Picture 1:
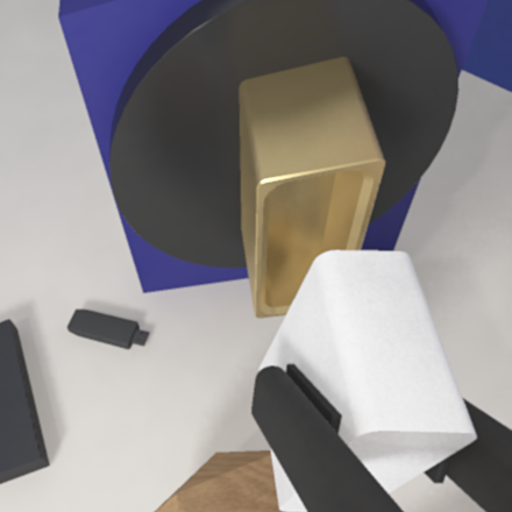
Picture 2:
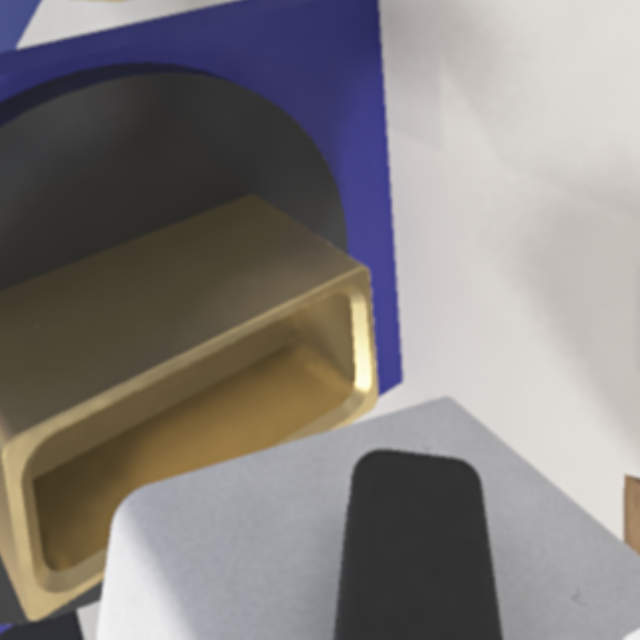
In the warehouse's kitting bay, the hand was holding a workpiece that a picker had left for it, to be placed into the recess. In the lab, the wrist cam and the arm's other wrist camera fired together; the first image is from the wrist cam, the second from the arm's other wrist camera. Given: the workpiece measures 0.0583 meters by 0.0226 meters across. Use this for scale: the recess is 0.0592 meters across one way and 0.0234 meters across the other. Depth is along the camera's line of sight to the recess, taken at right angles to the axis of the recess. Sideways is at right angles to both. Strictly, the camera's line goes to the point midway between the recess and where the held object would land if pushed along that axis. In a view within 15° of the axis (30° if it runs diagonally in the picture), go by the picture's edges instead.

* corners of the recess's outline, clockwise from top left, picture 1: (271, 190), (368, 172), (334, 304), (265, 313)

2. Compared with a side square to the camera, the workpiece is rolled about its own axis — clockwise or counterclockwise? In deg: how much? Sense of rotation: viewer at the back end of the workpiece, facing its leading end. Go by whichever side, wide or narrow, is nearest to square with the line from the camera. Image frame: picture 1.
27 degrees clockwise
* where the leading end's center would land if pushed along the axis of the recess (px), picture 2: (222, 421)
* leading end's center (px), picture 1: (322, 323)
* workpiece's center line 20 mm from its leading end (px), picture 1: (336, 384)
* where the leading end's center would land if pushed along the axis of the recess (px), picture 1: (307, 256)
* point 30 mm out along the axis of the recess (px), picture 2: (319, 534)
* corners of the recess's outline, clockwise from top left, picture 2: (30, 454), (356, 288), (364, 399), (50, 592)
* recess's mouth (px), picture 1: (307, 255)
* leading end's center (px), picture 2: (301, 510)

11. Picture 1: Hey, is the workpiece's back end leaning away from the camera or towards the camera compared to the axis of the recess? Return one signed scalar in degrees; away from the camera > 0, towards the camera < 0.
-3

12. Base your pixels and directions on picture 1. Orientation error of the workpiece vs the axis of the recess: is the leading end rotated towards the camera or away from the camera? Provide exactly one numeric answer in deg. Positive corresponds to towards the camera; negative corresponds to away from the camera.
-3

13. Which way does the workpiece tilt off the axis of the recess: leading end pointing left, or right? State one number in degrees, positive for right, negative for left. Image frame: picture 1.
0

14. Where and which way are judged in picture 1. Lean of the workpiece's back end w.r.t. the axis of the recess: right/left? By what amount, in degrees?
0 degrees

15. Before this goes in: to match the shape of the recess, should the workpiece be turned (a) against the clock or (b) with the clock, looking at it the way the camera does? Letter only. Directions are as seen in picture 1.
a

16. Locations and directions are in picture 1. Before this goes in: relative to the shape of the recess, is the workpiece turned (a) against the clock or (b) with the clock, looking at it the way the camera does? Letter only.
b
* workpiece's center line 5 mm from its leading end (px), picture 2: (319, 532)
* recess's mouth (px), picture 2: (220, 422)
